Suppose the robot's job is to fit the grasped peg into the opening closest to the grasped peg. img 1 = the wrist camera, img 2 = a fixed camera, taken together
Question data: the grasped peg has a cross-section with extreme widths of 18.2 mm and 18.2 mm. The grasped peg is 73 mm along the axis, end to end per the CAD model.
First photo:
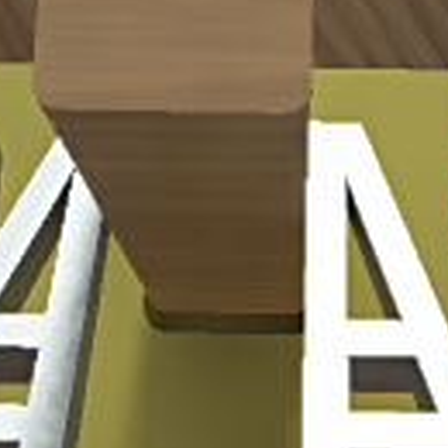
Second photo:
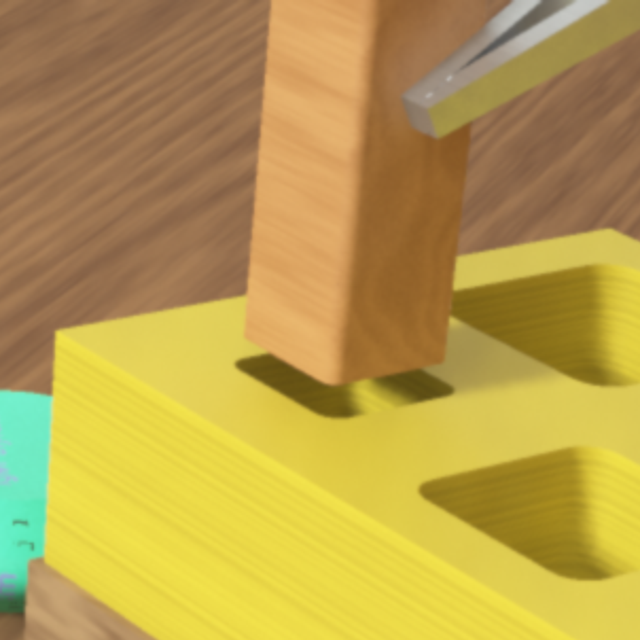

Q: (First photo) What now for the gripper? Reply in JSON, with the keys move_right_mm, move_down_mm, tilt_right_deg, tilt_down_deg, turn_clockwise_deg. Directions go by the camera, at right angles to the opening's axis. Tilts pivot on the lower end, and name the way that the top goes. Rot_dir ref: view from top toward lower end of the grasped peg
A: {"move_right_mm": 0.0, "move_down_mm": 0.5, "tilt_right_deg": 0, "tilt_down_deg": 0, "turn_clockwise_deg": 0}
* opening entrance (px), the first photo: [232, 248]
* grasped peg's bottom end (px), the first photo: [230, 236]
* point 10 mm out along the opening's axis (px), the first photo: [228, 228]
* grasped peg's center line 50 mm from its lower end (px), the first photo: [200, 96]
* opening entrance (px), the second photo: [344, 377]
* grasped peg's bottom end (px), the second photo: [344, 348]
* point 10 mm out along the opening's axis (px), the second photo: [352, 298]
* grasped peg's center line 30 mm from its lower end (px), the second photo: [368, 102]
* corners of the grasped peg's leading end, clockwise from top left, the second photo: [237, 334], [355, 311], [450, 361], [331, 386]
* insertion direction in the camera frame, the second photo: [-0.08, 0.87, 0.49]
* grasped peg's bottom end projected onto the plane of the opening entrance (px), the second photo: [341, 378]
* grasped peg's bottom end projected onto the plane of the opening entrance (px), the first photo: [232, 243]
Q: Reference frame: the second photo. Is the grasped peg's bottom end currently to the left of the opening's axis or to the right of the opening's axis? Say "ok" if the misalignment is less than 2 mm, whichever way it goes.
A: ok
